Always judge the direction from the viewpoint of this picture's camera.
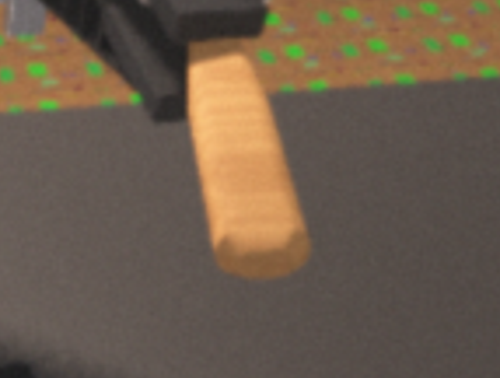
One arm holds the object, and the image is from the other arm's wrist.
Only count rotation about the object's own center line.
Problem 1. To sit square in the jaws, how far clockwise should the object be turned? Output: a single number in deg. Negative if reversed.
11.5
